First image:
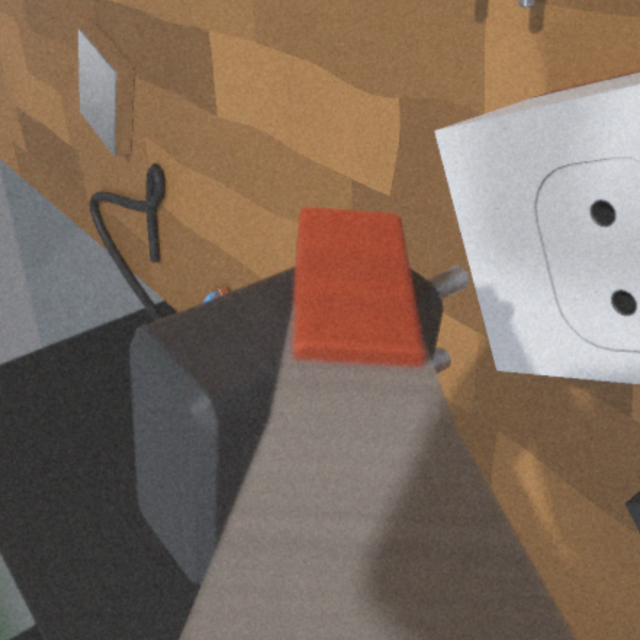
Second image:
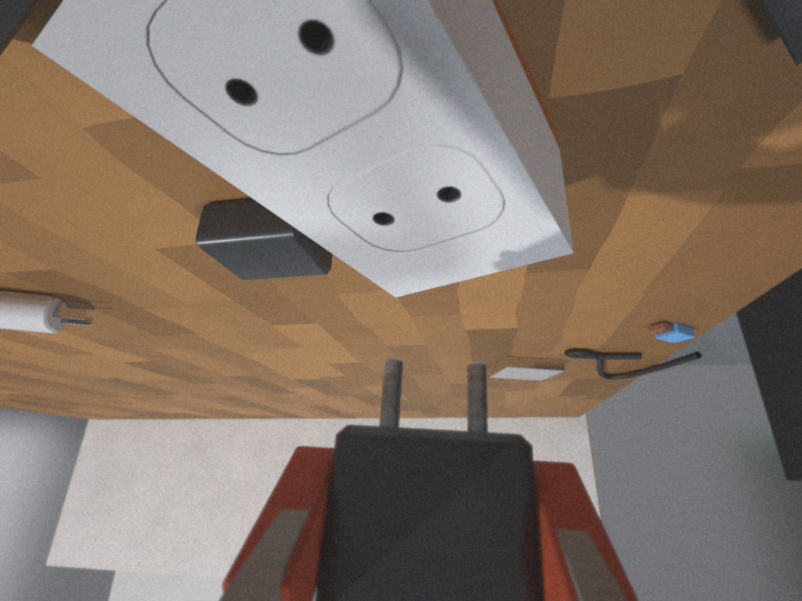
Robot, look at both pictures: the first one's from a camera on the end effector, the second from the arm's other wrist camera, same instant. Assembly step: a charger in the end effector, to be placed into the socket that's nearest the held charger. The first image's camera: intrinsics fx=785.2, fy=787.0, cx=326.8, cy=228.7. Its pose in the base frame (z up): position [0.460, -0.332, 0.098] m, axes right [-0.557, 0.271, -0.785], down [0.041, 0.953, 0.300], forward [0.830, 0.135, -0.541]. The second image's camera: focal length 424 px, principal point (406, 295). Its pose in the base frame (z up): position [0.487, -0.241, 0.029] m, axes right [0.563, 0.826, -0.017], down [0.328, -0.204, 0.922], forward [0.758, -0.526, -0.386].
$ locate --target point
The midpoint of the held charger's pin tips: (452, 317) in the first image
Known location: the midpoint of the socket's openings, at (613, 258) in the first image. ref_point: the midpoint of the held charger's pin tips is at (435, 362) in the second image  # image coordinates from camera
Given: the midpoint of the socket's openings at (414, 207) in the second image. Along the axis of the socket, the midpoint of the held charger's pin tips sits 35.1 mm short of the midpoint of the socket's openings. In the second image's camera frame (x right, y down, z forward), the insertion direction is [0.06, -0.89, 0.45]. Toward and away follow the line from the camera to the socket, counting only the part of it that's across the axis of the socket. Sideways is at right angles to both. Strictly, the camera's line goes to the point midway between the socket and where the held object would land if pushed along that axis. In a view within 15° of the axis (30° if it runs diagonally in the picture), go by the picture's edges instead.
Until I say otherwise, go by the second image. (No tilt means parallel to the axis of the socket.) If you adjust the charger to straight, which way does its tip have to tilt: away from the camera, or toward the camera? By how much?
Away from the camera, 2 degrees

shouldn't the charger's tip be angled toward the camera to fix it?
no

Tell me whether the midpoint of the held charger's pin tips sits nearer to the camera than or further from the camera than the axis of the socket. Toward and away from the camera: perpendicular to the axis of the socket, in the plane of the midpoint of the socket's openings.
further

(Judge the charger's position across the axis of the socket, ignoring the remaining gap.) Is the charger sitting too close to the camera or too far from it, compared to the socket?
Too far

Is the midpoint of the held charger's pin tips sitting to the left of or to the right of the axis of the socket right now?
right

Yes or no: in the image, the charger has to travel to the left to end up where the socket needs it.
Yes

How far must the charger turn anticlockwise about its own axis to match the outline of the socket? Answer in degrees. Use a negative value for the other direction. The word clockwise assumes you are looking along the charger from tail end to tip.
31

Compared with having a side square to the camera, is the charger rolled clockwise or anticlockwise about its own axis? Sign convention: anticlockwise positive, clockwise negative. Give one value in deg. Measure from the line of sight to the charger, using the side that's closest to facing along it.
0
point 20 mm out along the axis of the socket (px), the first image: (558, 292)
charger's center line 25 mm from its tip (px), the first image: (353, 369)
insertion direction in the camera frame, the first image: [0.74, -0.30, 0.61]
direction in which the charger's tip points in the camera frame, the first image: [0.76, -0.28, 0.58]
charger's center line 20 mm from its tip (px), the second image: (432, 454)
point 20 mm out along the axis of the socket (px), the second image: (409, 279)
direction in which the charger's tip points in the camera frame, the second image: [0.06, -0.91, 0.41]
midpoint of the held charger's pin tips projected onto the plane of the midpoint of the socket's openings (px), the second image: (439, 235)
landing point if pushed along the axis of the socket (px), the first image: (557, 258)

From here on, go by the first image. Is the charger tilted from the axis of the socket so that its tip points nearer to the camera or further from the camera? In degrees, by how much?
nearer, 1°

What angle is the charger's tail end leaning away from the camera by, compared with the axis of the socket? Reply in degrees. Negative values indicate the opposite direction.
1

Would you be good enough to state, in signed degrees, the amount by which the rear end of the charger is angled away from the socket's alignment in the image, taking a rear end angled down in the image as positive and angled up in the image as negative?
-2°
